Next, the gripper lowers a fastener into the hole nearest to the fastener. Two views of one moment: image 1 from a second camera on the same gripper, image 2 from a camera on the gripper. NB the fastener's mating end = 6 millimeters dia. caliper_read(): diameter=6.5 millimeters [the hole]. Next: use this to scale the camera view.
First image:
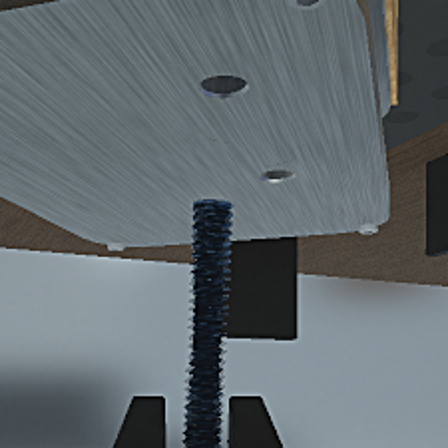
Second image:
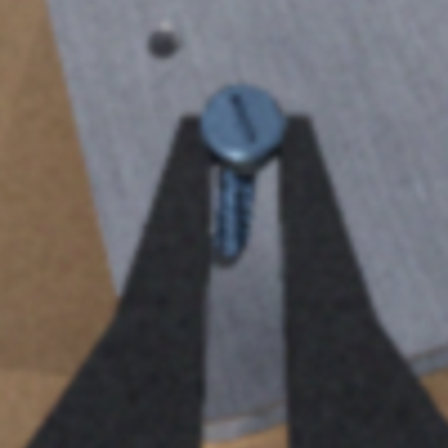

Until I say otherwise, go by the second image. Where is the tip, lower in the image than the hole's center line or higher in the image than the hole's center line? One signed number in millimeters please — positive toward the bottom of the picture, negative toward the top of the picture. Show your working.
Tip at (232, 238), hole at (224, 247)
Gap along the axis ≈ 17.3 mm
Pushed straight in, it lands at (232, 265)
Its miss has a component of 17.5 px toward the bottom of the picture
Scale that way ≈ 5.69 px/mm
Offset = 17.5 / 5.69 = 3.1 mm
Answer: 3.1
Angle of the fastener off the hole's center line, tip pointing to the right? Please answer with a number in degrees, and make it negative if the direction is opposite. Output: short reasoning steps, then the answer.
Tip at (232, 238)
30 mm back along its center line: (239, 161)
If it were straight, that would be at (230, 180)
The difference has a component of 8.9 px to the right
At about 6.84 px/mm, that's 8.9 / 6.84 = 1.3 mm
Its rear end leans asin(1.3 / 30) = 2° that way, so its tip points to the left
Answer: -2
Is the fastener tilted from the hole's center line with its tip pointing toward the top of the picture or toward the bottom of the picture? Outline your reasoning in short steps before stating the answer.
Tip at (232, 238)
30 mm back along its center line: (239, 161)
If it were straight, that would be at (230, 180)
The difference has a component of 19.6 px toward the top of the picture
At about 6.72 px/mm, that's 19.6 / 6.72 = 2.9 mm
Its rear end leans asin(2.9 / 30) = 6° that way, so its tip points toward the bottom of the picture
Answer: Down
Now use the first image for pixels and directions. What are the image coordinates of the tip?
(213, 202)
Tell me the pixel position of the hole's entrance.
(223, 87)
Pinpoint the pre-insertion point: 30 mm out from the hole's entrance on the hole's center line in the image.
(223, 297)
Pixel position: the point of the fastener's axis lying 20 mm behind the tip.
(206, 347)
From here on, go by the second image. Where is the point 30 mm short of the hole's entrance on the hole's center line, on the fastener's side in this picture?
(221, 196)
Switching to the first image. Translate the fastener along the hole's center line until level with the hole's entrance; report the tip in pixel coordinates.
(213, 77)
